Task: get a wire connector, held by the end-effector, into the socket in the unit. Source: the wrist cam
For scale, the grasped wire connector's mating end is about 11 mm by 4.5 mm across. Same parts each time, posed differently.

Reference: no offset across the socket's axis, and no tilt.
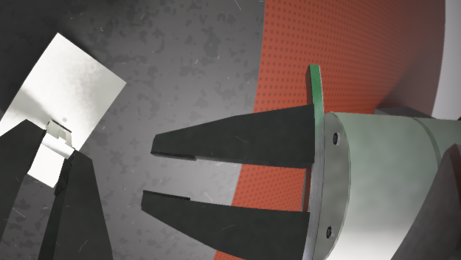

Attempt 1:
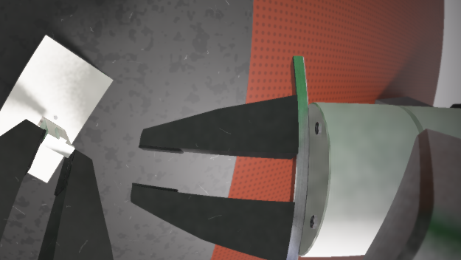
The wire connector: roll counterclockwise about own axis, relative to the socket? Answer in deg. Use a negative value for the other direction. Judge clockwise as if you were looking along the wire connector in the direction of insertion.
-2

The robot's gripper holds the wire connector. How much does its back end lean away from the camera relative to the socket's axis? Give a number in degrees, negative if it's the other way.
2

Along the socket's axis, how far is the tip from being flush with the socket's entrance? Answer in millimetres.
8 mm

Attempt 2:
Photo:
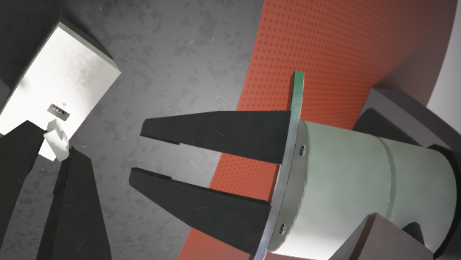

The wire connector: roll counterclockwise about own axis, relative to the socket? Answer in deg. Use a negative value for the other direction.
-28

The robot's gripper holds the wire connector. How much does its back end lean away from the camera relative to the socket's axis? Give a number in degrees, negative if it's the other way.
-12

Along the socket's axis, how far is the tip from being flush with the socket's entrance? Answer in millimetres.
18 mm
